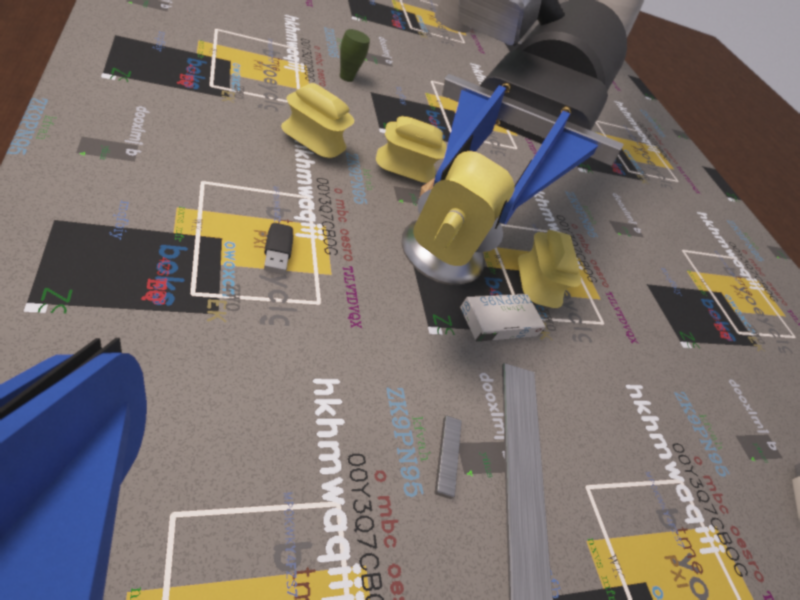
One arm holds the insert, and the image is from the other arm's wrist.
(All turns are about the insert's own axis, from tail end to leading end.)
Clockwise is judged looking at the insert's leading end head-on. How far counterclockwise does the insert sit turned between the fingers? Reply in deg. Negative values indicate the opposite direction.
-11

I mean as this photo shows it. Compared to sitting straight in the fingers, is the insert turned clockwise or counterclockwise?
Clockwise

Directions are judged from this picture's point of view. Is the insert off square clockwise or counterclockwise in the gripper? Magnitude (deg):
Clockwise, 11 degrees

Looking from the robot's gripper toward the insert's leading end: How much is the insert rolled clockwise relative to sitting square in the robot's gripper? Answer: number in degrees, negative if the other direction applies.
-11
